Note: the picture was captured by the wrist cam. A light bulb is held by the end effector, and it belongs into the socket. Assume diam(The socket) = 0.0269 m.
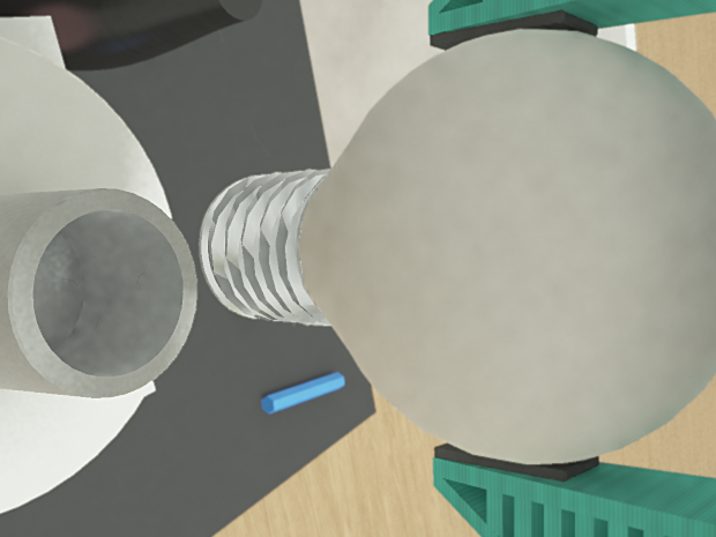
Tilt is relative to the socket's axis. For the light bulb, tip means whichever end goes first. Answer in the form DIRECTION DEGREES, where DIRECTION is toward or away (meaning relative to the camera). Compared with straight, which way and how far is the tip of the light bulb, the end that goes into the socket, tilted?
away 9

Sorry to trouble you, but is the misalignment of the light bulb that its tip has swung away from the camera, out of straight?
Yes

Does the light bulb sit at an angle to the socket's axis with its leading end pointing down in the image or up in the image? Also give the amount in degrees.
up, 1 deg

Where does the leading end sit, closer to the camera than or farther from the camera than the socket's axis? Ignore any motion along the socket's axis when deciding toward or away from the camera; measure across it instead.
farther

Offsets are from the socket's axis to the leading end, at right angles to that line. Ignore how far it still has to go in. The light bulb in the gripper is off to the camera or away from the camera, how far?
Away from the camera, 19 mm.
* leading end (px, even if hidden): [260, 247]
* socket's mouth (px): [115, 293]
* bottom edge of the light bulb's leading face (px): [259, 314]
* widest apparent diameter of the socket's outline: 167 px
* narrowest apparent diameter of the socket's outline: 149 px
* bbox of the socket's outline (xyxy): [33, 210, 182, 376]
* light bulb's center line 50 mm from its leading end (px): [485, 247]
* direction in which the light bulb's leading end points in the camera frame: [-0.83, -0.02, 0.56]
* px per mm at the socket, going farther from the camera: 5.5
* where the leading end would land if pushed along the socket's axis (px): [208, 248]
